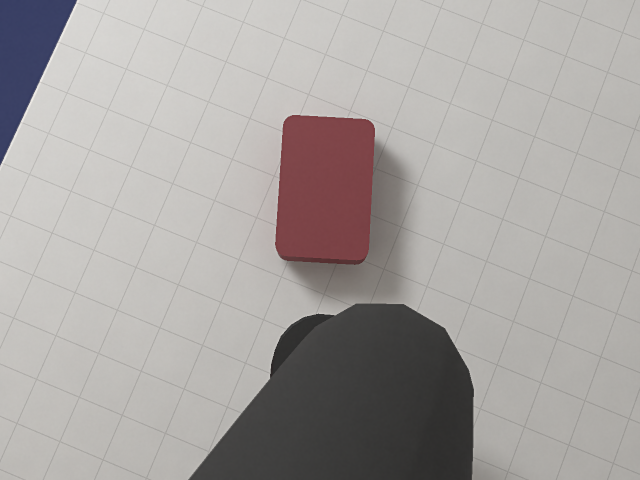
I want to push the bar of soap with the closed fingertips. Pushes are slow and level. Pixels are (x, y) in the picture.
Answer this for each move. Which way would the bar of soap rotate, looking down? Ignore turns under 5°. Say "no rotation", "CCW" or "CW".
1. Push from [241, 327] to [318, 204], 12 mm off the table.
no rotation
